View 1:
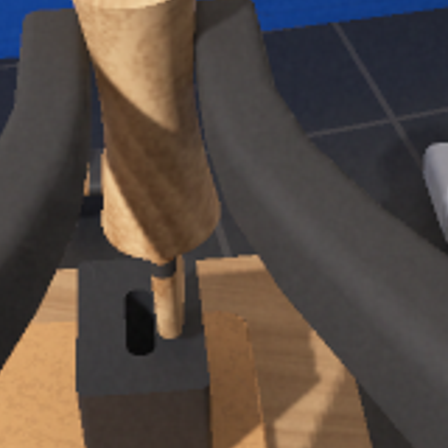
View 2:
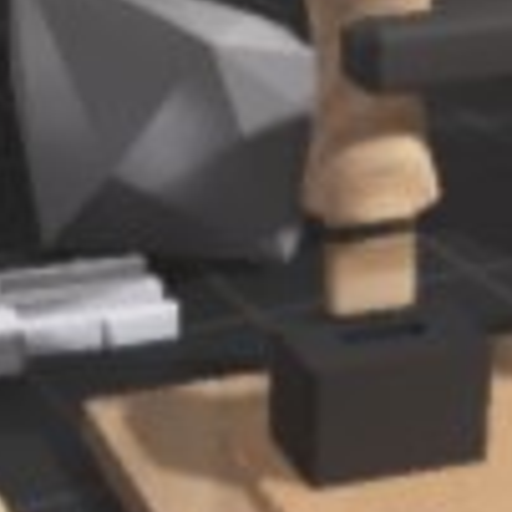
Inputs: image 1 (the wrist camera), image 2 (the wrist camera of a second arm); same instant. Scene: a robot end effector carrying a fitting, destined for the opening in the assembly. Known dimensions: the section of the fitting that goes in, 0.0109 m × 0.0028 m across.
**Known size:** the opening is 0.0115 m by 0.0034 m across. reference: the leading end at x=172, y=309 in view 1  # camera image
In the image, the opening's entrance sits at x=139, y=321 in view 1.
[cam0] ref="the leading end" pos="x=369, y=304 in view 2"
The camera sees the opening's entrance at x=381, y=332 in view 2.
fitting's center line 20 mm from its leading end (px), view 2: x=368, y=153
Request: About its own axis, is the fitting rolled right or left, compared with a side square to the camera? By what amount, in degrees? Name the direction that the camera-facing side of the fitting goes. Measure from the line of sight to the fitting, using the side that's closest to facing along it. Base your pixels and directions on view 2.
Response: 17° right
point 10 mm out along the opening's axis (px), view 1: x=134, y=261
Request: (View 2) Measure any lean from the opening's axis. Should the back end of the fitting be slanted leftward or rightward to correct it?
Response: It should be slanted rightward.
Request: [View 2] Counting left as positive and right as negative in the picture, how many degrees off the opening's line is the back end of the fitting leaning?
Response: 2°
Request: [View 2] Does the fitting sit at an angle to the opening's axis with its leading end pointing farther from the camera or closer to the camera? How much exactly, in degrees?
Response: 3° farther
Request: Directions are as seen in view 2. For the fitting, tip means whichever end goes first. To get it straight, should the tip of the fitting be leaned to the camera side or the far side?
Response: Lean it 3° to the camera side.
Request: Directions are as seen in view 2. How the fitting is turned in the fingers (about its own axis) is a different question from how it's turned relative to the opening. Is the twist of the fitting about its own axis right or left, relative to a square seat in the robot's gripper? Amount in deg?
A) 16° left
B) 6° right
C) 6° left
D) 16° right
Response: C
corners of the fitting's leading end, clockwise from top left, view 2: x=325, y=305, x=406, y=294, x=413, y=303, x=331, y=315
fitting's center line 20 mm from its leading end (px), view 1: x=156, y=175
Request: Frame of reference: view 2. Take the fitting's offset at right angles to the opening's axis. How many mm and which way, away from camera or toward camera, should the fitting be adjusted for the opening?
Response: 3.7 mm toward the camera.
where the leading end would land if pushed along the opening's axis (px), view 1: x=173, y=320
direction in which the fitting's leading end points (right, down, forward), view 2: [0.06, 0.89, 0.46]
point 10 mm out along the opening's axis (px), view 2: x=384, y=256
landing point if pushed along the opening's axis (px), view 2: x=369, y=319
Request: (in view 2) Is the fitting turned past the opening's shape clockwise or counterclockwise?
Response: clockwise
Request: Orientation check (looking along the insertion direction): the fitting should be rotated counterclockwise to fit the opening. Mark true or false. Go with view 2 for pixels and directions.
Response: True
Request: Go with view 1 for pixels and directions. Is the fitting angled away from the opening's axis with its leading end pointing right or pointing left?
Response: right
